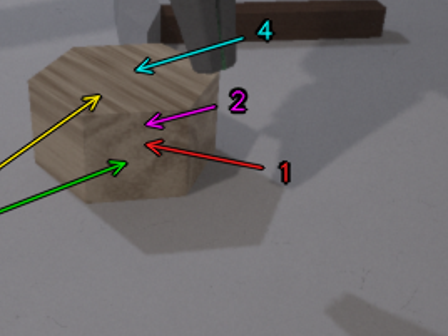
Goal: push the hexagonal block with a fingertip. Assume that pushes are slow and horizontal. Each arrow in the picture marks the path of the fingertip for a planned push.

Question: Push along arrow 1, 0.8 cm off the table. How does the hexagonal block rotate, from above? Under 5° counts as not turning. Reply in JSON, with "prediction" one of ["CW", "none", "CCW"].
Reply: {"prediction": "none"}
